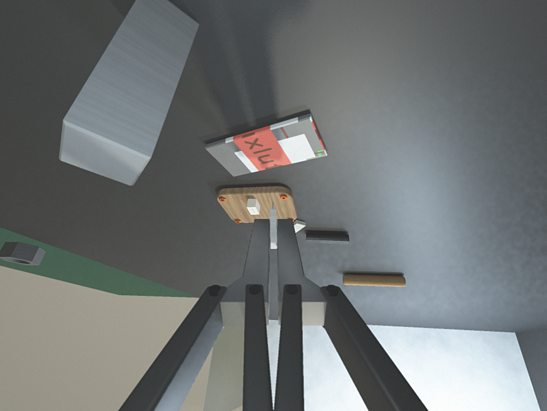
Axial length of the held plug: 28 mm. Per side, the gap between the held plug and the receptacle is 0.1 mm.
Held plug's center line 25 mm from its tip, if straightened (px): (269, 242)
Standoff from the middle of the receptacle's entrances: 8 mm
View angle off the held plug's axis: 57°
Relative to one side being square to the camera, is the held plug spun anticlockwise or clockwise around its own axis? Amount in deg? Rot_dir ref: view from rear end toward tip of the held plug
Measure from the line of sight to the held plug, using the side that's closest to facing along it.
Unclear from this view: probably between 35° clockwise and 14° anticlockwise. I'd look again from closer, or from another side.
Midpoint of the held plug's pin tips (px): (272, 204)
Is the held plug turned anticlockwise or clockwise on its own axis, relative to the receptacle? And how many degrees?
Hard to tell from this view: probably between 27° clockwise and 22° anticlockwise. A closer look or another angle would help.
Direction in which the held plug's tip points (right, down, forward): [-0.02, -0.84, 0.54]
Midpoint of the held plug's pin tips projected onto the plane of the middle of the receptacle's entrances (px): (273, 193)
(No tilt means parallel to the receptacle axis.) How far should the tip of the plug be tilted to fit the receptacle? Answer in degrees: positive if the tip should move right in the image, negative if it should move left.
+5°
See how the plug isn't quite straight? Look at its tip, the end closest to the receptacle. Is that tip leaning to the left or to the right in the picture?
Left
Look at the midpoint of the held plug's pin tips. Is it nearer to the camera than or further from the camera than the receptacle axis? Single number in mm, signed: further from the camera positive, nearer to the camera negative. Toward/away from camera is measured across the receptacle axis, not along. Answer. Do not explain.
-28
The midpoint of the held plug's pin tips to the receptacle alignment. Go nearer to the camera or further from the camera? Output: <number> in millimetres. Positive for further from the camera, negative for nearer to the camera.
28
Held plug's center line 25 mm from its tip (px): (273, 241)
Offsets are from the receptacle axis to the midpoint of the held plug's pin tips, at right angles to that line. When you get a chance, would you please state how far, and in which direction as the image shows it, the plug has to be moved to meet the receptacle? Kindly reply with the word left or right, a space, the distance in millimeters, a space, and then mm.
left 13 mm
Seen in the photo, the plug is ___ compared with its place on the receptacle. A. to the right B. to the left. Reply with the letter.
A
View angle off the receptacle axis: 64°
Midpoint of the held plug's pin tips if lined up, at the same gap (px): (251, 220)
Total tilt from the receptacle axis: 7°
